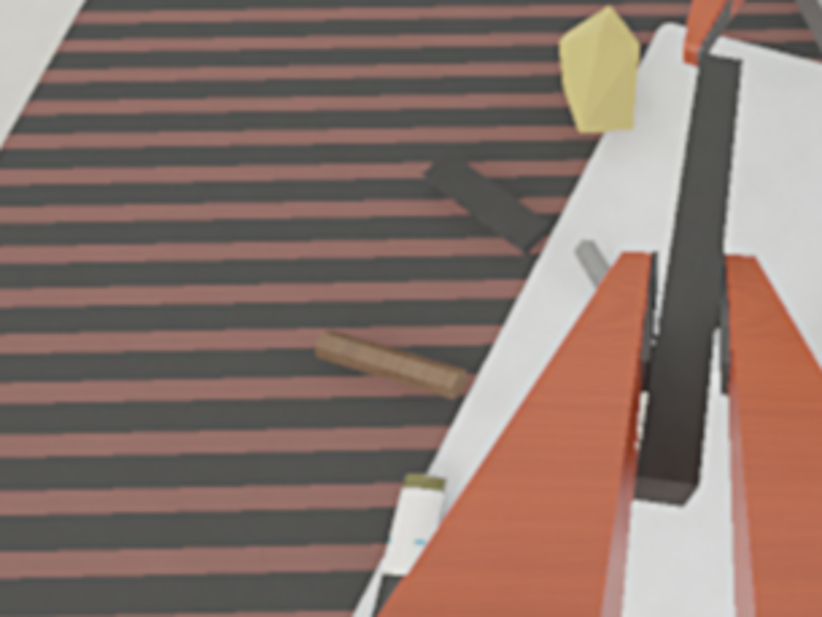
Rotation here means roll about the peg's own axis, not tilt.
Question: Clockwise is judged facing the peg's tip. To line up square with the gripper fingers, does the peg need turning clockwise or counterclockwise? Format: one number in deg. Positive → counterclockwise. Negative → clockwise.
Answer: -6
